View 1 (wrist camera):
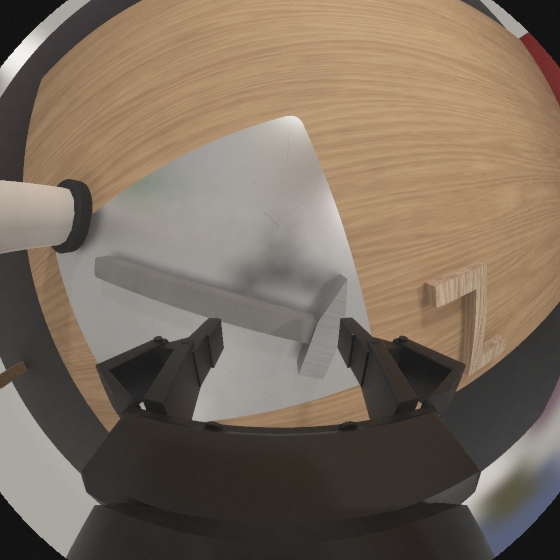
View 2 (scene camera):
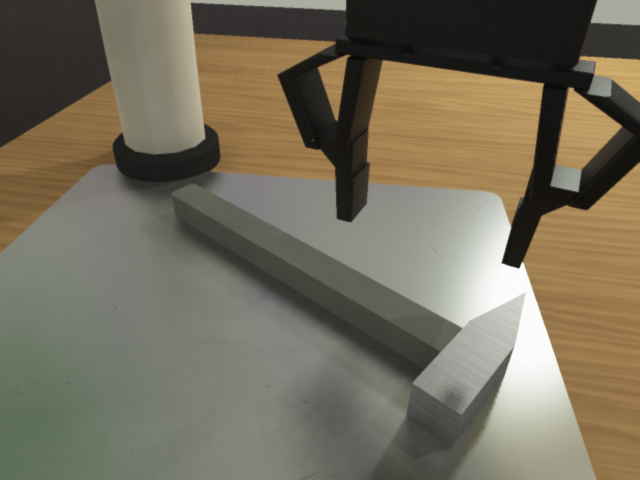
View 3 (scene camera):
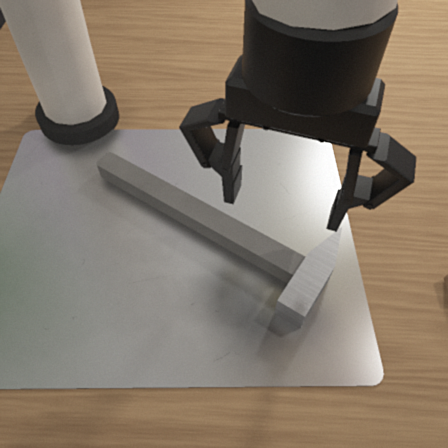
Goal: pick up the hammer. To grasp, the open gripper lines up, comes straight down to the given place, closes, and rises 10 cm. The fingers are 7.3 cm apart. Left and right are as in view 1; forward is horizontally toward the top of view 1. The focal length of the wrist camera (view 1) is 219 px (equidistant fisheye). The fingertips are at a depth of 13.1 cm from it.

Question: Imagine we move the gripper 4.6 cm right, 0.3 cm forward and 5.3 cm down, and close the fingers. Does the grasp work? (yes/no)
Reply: no
